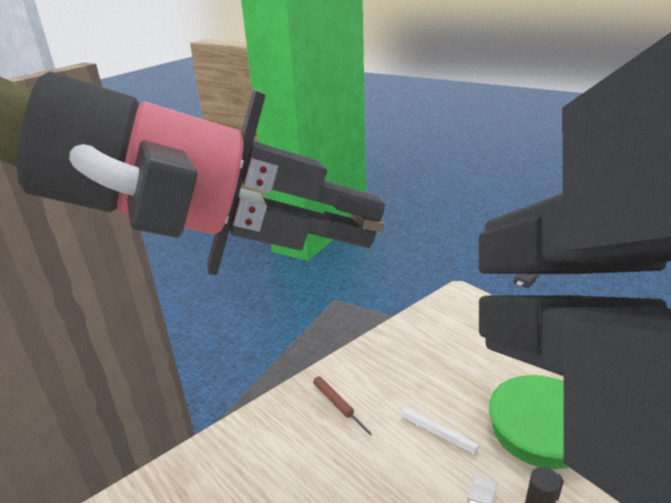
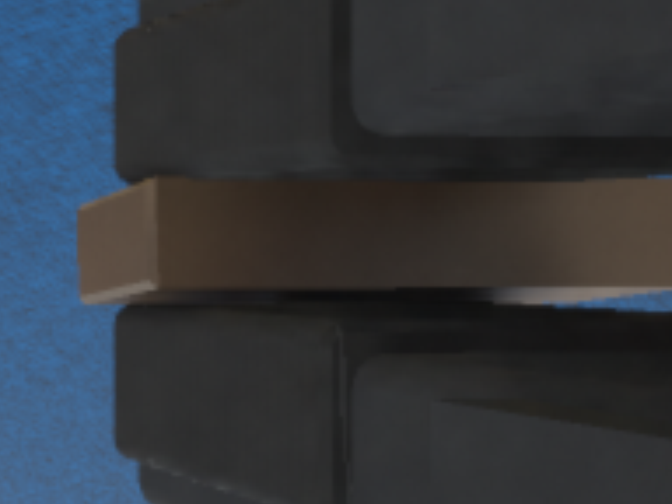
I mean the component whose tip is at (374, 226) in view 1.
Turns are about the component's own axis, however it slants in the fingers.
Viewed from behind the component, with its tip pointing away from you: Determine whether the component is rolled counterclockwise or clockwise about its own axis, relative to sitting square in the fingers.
clockwise
